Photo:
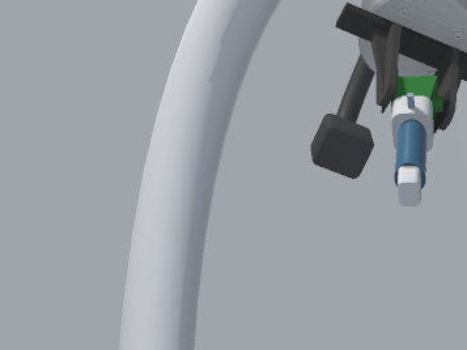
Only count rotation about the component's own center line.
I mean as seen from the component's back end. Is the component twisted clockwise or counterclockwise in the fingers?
clockwise
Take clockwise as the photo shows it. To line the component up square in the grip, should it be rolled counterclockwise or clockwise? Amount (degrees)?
clockwise, 30 degrees
